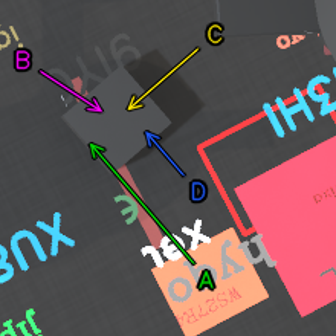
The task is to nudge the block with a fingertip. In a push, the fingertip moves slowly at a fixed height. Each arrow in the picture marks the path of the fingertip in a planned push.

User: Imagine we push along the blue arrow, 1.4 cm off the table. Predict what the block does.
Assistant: It slides, and turns counterclockwise by about 10° (seen from above).
